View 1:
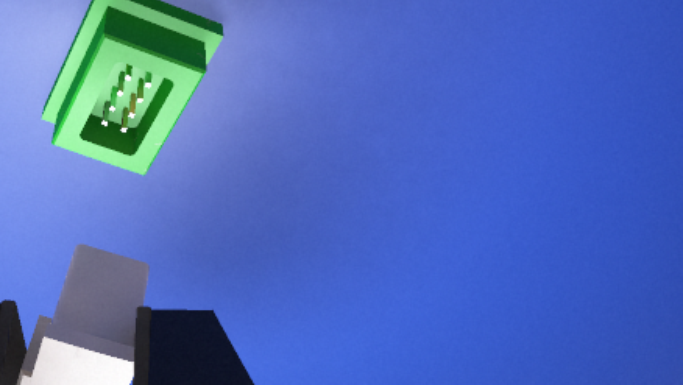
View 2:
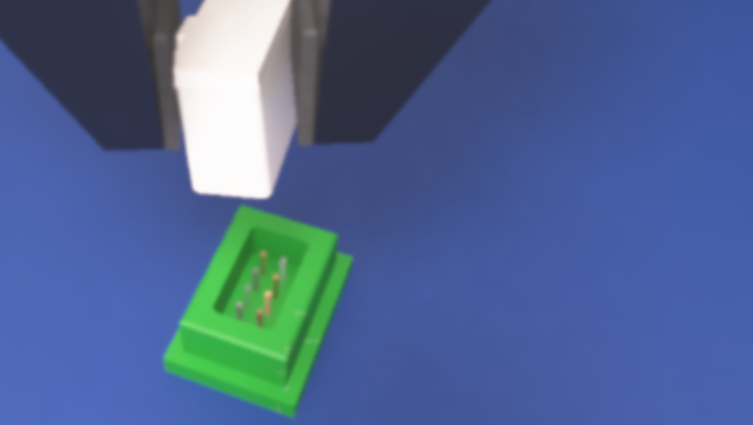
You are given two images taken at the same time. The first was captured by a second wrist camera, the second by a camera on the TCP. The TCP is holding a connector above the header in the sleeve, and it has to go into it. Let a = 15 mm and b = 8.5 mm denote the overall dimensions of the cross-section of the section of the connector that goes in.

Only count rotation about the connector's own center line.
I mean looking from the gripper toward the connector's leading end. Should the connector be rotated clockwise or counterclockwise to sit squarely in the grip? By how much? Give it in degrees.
16° counterclockwise
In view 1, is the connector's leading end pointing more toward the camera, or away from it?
Away
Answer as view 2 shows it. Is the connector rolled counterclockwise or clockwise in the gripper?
Clockwise
